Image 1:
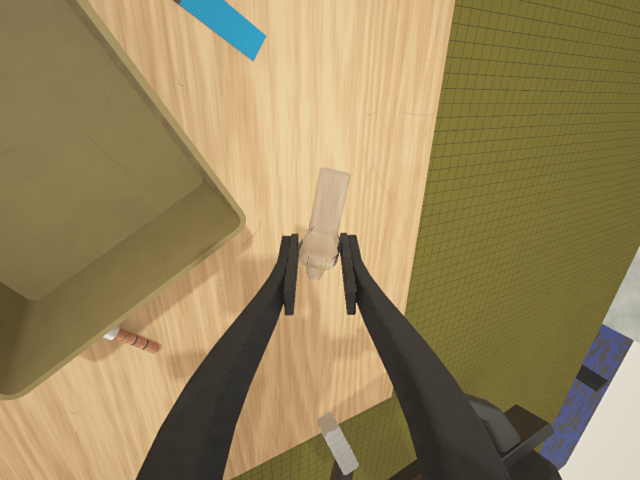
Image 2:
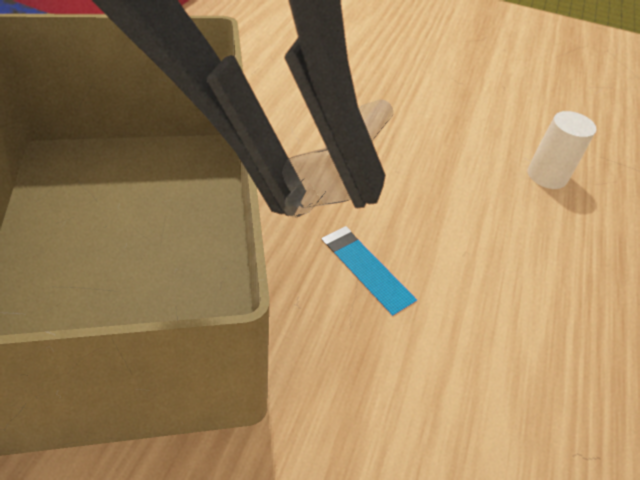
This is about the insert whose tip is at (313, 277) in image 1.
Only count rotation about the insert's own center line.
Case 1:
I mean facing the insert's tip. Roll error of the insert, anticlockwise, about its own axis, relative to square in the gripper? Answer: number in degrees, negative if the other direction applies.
9
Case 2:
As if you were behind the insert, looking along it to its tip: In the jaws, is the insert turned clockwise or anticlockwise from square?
clockwise
